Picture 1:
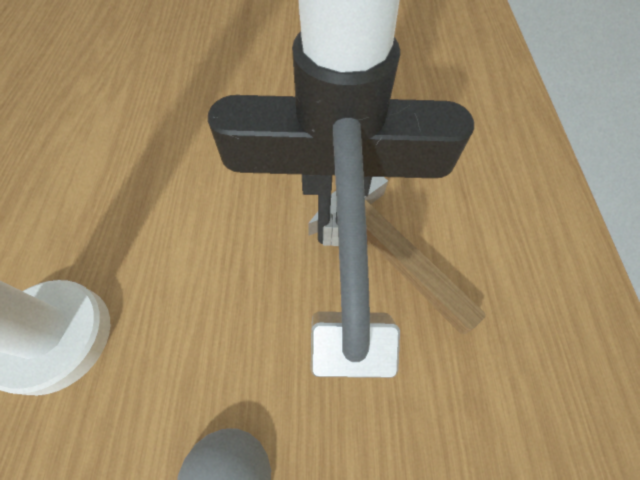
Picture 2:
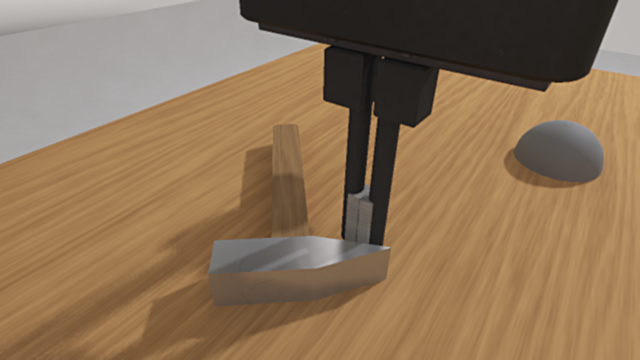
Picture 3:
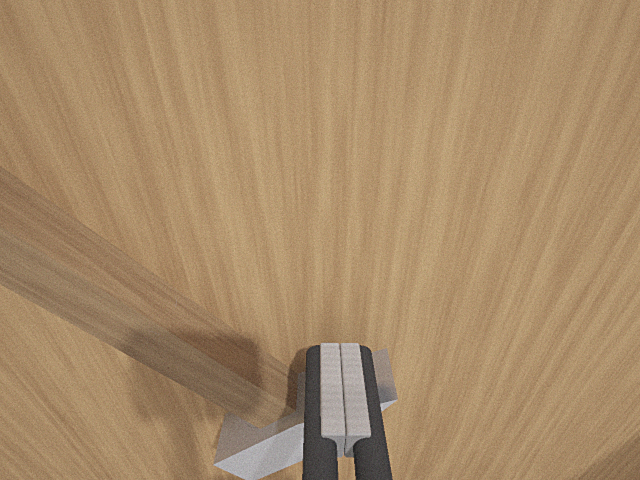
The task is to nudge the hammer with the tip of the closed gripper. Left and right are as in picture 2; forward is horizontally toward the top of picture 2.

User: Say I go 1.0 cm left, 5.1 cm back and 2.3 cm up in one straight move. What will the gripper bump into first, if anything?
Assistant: The hammer
